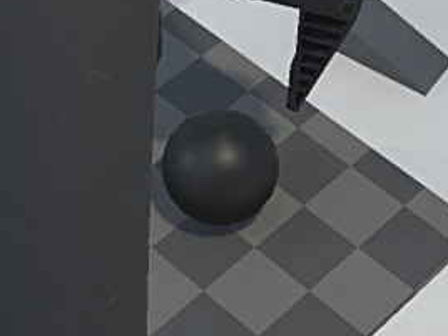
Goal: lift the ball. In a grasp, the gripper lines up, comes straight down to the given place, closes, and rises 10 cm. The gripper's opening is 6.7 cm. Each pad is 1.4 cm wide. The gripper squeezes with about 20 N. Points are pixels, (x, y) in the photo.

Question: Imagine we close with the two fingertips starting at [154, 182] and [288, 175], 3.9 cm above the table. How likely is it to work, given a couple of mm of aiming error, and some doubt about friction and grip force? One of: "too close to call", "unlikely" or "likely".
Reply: too close to call
